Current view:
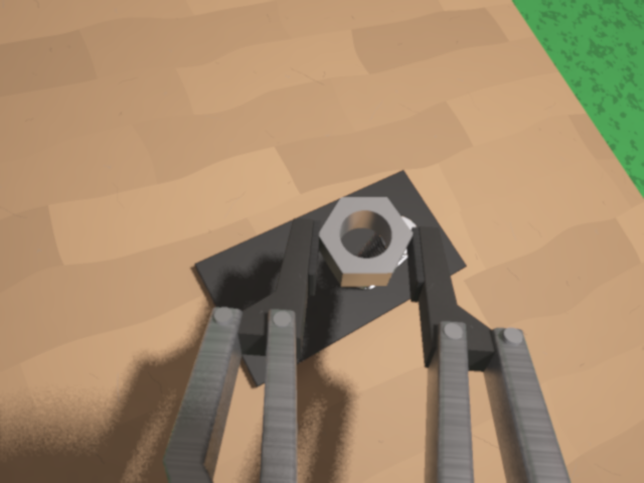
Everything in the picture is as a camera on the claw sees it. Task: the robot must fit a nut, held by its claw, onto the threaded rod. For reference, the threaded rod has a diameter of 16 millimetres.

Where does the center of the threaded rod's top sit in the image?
(400, 234)

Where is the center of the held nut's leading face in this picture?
(362, 249)

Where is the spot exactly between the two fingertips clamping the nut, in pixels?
(364, 234)

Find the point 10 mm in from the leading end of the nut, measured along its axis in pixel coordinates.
(364, 238)

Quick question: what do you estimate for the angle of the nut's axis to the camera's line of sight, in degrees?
22°

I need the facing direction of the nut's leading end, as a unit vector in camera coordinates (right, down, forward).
[0.00, 0.38, 0.92]

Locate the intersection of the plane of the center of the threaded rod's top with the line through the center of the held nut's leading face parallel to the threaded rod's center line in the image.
(357, 255)

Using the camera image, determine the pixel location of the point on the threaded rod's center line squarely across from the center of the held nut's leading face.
(406, 228)

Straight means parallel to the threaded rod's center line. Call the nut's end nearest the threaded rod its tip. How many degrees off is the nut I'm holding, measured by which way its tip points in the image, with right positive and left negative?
12°

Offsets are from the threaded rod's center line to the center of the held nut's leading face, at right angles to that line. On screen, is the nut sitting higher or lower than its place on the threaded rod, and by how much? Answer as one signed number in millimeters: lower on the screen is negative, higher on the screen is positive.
-9.1 mm
